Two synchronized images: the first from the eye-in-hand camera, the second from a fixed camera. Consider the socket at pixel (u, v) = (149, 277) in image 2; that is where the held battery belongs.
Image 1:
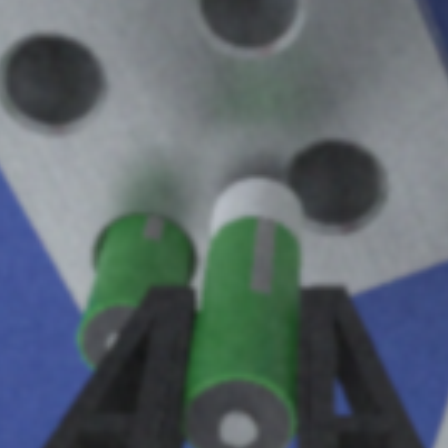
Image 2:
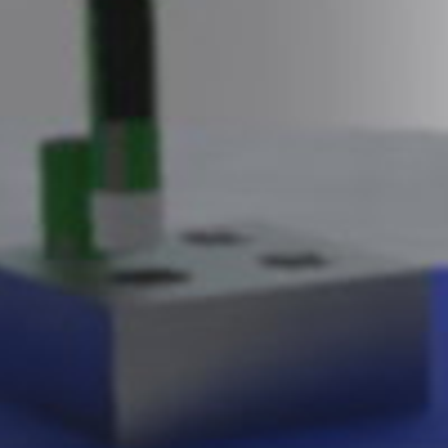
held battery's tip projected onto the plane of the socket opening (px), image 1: (259, 204)
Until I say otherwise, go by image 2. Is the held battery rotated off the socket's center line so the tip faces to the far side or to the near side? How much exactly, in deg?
0°
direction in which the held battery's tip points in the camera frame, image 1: [0.01, -0.36, 0.93]
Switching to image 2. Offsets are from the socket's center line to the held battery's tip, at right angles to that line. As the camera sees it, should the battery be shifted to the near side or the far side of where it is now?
the near side
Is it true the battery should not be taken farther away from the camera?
Yes
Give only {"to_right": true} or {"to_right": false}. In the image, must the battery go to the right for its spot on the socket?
{"to_right": true}
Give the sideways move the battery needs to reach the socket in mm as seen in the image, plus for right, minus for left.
+4 mm
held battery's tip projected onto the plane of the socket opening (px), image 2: (130, 267)
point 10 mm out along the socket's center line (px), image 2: (147, 227)
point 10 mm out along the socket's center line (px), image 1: (334, 218)
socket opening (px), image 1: (334, 187)
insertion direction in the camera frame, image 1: [0.00, -0.35, 0.94]
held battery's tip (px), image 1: (258, 217)
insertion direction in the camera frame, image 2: [0.03, 0.96, 0.29]
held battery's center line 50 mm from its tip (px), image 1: (238, 424)
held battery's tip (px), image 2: (129, 247)
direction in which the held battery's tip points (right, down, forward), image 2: [0.03, 0.96, 0.29]
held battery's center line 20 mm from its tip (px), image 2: (125, 147)
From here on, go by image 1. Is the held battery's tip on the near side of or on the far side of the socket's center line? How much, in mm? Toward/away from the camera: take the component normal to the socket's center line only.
far side, 3 mm
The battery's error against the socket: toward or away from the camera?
Away
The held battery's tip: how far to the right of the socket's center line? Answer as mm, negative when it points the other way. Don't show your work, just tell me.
-12
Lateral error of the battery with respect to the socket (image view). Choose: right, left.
Left
